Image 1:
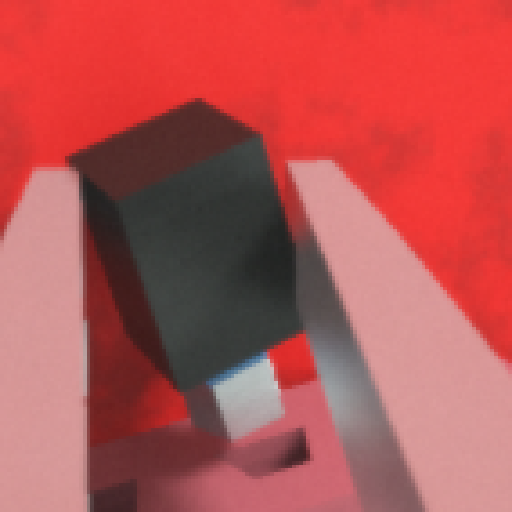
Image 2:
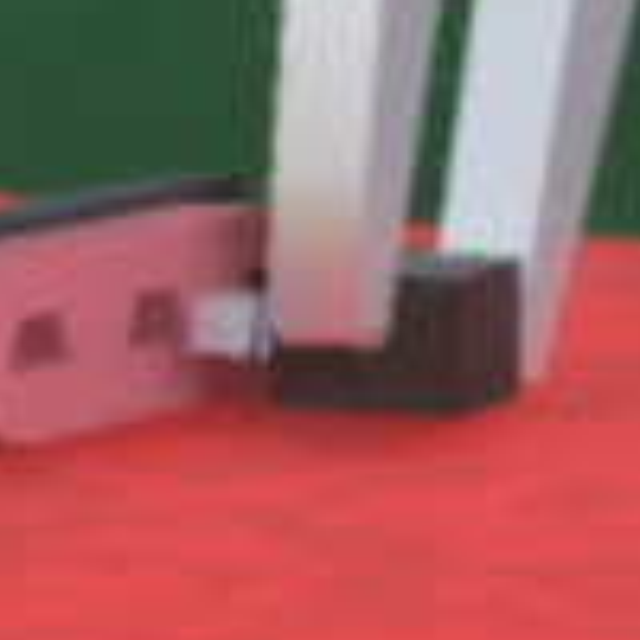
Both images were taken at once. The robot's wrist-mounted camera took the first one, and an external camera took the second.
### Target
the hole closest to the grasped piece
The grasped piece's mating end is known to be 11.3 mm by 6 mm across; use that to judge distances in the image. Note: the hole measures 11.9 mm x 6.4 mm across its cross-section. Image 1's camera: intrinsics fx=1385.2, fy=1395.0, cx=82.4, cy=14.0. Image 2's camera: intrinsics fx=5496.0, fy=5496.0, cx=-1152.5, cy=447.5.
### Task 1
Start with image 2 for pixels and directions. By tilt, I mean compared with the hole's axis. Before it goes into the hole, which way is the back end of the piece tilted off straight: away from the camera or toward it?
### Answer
The back end is tilted 12° away from the camera.
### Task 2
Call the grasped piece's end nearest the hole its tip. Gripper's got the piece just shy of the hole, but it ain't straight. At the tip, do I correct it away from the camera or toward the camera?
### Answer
Away
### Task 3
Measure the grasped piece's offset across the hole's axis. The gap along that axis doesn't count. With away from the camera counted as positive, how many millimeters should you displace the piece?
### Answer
-3 mm
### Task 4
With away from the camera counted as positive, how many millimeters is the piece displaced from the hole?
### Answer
3 mm
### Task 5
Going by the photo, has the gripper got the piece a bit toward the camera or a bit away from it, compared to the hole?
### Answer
A bit away from the camera, 3 mm.
